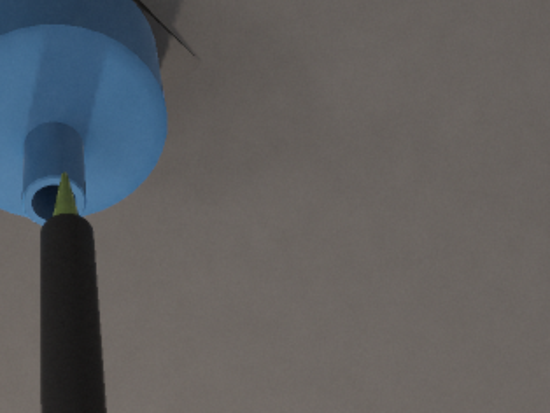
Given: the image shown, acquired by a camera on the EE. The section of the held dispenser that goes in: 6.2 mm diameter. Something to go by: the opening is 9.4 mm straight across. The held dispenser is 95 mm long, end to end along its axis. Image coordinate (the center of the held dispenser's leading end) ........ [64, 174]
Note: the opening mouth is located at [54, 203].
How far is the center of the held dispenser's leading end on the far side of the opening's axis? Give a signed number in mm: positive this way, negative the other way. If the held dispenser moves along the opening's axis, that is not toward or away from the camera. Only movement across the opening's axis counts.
-8
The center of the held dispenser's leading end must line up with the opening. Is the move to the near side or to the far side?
far side
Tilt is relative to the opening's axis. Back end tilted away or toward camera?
toward
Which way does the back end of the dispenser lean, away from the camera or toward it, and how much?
Toward the camera, 2 degrees.
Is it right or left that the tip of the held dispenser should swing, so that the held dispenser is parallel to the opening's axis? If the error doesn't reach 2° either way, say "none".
none
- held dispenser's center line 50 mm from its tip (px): [70, 340]
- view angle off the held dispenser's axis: 33°
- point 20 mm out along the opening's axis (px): [55, 265]
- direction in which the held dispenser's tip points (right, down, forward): [-0.02, -0.62, 0.79]
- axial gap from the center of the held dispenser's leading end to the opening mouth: 2 mm
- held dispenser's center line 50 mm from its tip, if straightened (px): [68, 349]
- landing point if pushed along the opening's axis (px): [64, 169]
